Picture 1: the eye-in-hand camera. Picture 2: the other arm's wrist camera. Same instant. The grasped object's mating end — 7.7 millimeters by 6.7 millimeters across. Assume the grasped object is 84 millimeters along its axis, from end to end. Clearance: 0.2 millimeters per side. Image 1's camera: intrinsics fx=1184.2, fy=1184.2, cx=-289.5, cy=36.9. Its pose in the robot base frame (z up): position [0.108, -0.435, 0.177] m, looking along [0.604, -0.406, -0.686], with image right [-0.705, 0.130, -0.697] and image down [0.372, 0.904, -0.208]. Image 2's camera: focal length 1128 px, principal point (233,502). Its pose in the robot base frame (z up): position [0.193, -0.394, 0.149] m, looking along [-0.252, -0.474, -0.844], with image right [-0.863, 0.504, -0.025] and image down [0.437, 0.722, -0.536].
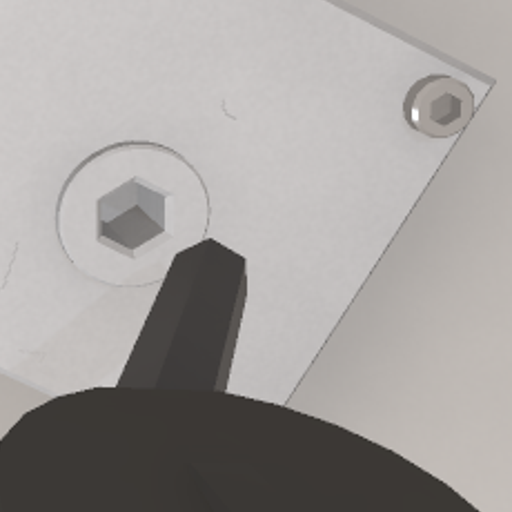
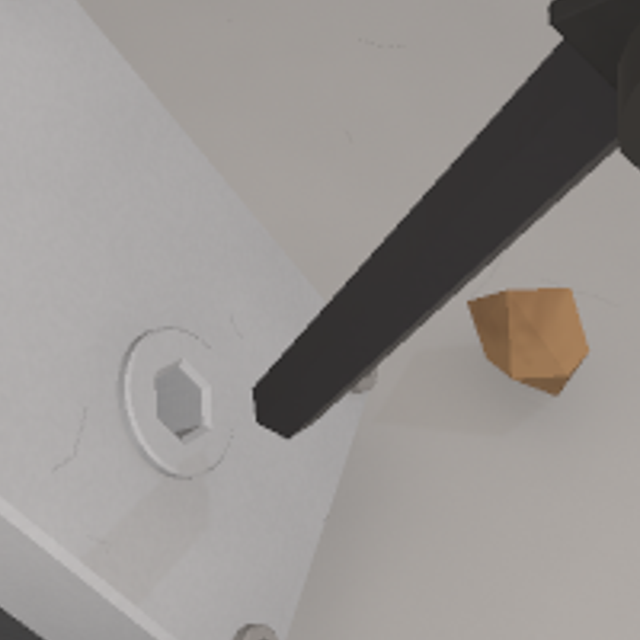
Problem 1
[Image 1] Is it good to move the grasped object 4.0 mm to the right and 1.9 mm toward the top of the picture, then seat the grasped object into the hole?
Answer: No. That move goes the wrong way. Swing the grasped object's tail end 28° to the right and 5° toward the bottom of the picture, pivoting on its tip. Move the grasped object 4.0 mm to the left and 1.9 mm toward the top of the picture. Then slide it straight in.
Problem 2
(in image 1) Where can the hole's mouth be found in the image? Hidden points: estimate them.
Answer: (135,218)
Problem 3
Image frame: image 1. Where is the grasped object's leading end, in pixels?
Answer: (211,273)
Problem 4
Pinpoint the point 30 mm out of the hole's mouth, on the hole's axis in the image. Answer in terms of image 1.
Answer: (261,343)
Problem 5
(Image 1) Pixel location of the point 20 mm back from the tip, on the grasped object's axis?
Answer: (191,334)
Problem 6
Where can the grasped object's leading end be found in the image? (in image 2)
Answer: (281,407)
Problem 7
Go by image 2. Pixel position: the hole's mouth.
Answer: (184,401)
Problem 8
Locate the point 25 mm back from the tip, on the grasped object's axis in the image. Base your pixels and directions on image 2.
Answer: (384,303)
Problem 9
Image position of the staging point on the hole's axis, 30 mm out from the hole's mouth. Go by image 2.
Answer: (410,339)
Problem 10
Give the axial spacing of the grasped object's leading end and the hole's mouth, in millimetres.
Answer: 10.8
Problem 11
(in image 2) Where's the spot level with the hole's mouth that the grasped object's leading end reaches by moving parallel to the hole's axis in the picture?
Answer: (209,425)
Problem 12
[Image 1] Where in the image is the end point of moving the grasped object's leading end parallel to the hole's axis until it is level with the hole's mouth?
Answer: (170,234)
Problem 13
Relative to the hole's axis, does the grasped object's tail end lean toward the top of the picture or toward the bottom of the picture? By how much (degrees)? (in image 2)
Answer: 16° up
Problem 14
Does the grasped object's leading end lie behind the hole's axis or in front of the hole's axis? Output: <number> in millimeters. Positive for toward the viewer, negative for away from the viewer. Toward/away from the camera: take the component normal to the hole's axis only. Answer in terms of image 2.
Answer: -3.0
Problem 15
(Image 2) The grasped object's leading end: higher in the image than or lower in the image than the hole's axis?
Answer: Lower
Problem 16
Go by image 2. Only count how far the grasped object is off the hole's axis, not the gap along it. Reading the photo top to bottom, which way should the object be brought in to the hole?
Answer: Toward the top
